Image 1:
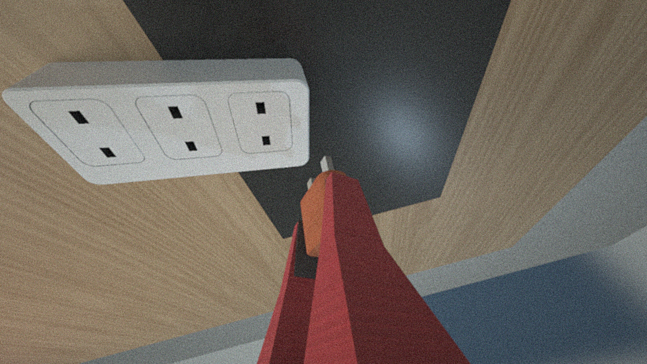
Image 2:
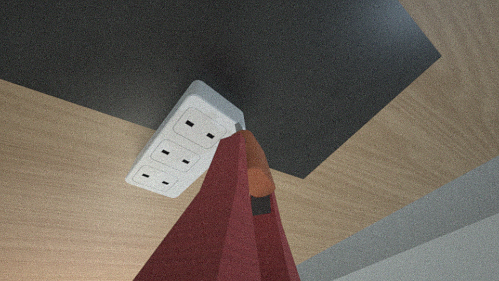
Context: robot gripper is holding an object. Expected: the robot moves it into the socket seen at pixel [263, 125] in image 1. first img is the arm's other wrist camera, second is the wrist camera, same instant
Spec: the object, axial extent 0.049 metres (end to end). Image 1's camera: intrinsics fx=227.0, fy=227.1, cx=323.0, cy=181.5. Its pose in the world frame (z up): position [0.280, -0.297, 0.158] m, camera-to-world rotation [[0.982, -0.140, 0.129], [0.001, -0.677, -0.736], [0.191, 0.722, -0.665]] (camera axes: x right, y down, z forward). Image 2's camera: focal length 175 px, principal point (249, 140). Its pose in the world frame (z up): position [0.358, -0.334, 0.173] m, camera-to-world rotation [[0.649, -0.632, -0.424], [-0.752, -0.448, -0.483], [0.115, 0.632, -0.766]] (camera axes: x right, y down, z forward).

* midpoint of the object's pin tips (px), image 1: (318, 170)
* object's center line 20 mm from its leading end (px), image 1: (323, 196)
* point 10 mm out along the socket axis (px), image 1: (263, 135)
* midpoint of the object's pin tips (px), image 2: (244, 133)
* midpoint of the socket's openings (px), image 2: (200, 130)
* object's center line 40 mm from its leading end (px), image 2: (254, 173)
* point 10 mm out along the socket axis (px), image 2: (199, 136)
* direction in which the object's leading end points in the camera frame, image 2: [-0.19, -0.70, 0.69]
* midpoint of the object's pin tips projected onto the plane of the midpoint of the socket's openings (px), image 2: (242, 122)
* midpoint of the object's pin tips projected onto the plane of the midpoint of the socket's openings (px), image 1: (313, 153)

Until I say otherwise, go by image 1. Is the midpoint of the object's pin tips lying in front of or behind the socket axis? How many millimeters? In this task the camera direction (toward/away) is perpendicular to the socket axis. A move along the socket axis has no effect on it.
behind, 26.7 mm

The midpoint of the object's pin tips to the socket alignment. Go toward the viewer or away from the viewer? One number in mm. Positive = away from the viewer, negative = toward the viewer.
-26.7

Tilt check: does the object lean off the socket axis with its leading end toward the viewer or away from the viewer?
toward

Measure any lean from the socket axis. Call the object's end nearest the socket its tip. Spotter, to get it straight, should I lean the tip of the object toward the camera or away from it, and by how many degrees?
Away from the camera, 7.1°

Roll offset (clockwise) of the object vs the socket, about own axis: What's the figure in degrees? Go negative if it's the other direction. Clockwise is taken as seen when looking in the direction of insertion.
21.1

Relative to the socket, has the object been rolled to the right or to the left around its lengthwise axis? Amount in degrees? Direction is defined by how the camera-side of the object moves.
right, 21.1°

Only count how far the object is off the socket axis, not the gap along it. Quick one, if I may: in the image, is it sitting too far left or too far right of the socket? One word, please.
right

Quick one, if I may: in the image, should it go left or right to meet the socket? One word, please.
left
